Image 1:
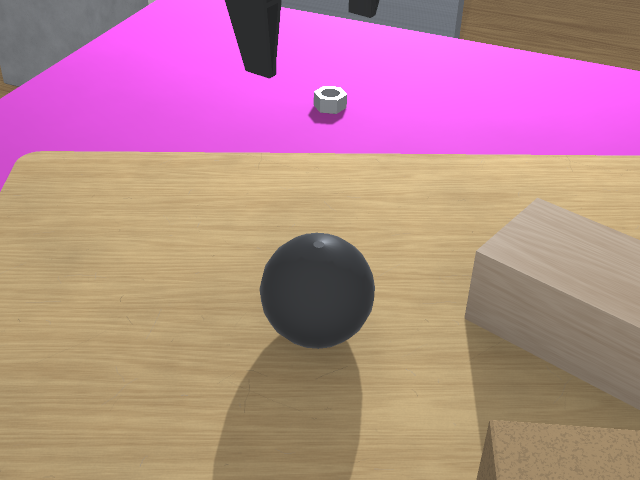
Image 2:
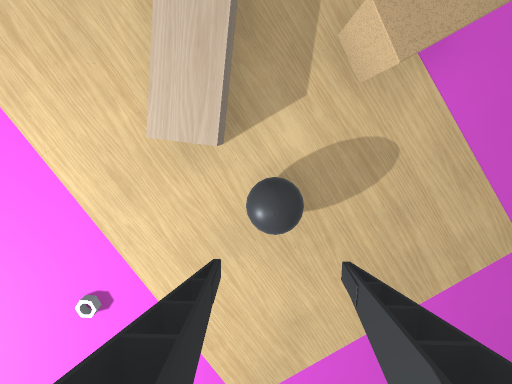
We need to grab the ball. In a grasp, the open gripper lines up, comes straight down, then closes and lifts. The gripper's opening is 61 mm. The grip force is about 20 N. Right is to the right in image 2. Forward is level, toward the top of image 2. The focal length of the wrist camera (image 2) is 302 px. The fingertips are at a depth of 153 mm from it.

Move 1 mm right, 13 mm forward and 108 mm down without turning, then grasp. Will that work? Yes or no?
Yes

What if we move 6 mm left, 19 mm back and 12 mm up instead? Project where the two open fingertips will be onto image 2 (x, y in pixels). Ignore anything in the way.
(205, 316) and (332, 319)

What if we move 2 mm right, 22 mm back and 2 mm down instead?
(225, 304) and (342, 307)

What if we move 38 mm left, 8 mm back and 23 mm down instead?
(163, 263) and (266, 265)

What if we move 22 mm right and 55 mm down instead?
(264, 233) and (353, 234)

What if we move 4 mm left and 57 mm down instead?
(226, 231) and (314, 233)

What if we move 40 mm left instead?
(143, 267) and (262, 269)
